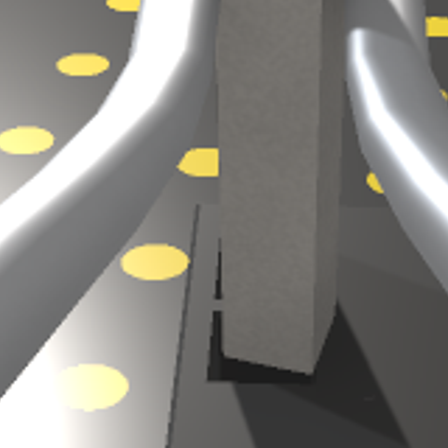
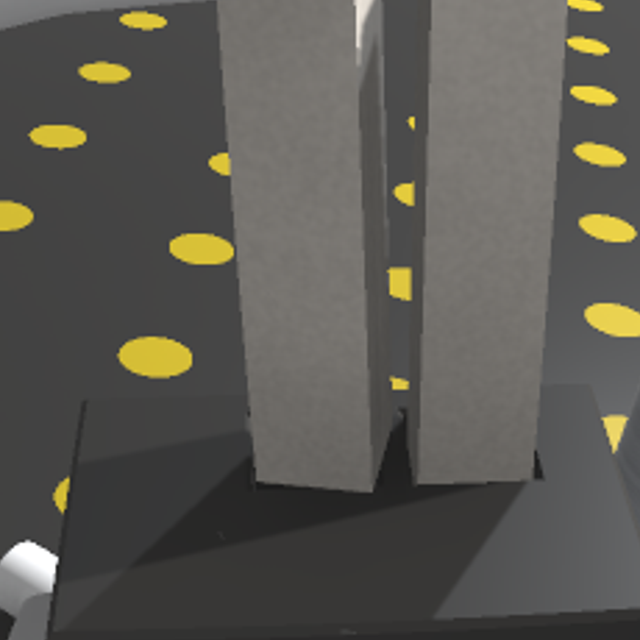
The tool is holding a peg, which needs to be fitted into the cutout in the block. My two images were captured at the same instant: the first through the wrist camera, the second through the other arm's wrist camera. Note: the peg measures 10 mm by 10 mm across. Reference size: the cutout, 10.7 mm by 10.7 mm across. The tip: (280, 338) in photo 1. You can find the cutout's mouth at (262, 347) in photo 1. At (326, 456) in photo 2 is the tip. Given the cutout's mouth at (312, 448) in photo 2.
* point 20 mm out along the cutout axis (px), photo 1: (261, 208)
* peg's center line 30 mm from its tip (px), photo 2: (309, 140)
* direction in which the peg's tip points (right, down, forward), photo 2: [0.02, 0.85, 0.53]
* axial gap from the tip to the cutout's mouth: 0.4 mm
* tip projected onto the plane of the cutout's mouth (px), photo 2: (326, 460)
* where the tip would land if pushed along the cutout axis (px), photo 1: (280, 340)
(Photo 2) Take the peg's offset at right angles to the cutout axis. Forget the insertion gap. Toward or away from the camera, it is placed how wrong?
Too much toward the camera
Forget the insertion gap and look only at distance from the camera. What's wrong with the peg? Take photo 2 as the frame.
Too close to the camera.
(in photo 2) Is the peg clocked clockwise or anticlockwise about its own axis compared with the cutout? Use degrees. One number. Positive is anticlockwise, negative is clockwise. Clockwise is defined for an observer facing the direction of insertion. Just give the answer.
-14
